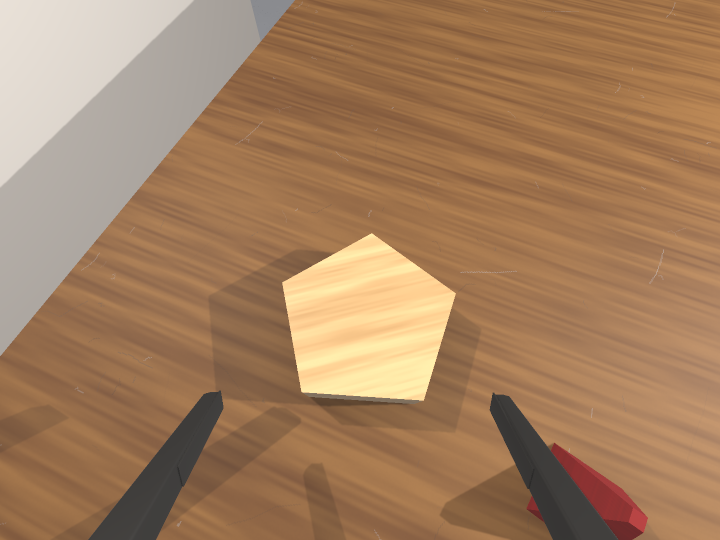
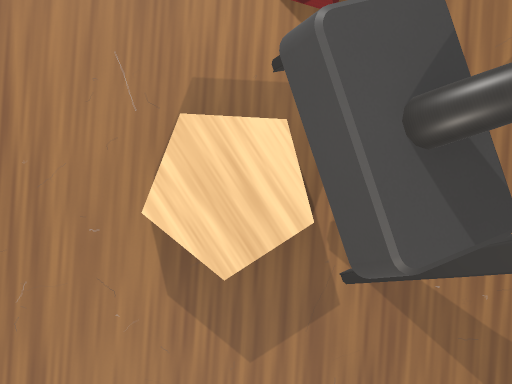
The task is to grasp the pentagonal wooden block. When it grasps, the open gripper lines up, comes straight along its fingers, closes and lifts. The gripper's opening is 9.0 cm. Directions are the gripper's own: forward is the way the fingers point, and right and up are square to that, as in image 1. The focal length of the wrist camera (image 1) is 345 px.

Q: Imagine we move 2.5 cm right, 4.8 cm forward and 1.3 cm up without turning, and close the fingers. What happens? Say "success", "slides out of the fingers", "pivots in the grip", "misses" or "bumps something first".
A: bumps something first

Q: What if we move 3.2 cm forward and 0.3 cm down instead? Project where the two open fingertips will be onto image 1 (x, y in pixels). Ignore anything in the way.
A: (251, 353) and (463, 355)

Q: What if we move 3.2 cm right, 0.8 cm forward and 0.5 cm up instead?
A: (318, 372) and (575, 374)

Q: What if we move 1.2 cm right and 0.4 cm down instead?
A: (258, 409) and (522, 411)
